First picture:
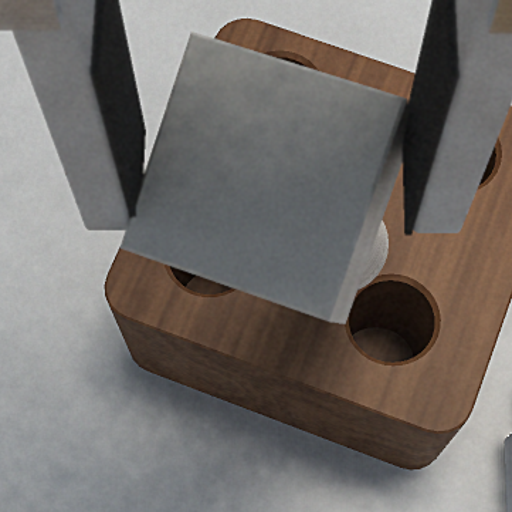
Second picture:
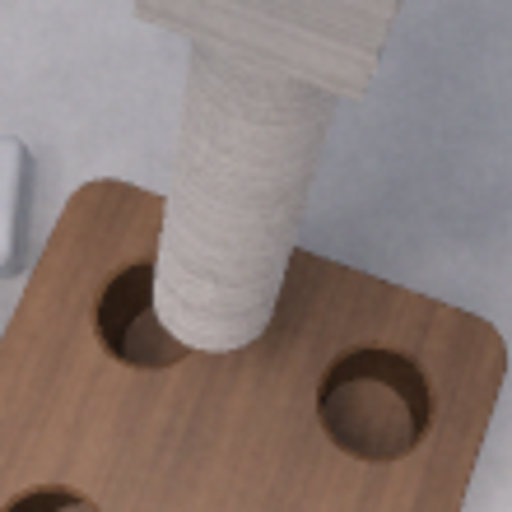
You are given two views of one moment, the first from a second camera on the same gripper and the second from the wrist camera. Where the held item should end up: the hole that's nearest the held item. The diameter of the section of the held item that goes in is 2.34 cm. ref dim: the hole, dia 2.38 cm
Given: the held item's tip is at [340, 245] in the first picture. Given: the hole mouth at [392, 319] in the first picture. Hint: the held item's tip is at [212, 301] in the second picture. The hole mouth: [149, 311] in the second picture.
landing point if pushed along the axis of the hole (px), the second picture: [223, 339]
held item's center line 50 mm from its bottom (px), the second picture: [247, 149]
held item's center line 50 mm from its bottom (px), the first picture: [315, 223]

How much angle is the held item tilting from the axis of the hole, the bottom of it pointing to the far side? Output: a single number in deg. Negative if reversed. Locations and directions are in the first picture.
19

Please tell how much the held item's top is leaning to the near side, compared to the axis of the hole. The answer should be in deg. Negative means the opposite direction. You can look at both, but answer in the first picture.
19

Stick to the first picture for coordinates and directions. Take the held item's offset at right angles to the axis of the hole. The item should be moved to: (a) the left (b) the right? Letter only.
b
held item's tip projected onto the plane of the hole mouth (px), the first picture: [331, 298]
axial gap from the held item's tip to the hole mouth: 38.3 mm
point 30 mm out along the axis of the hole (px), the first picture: [405, 281]
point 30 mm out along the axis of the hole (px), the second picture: [133, 280]

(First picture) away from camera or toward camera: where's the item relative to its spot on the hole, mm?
away from camera, 1.6 mm

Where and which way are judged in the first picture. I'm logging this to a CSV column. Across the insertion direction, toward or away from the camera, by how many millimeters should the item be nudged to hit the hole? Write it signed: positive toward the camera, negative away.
1.6

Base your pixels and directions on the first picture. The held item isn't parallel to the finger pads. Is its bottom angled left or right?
right

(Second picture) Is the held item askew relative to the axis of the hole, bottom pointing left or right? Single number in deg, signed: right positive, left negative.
-10

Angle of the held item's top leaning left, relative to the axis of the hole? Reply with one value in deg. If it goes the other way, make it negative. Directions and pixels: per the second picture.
-10

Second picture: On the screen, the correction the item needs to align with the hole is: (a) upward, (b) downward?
(a) upward
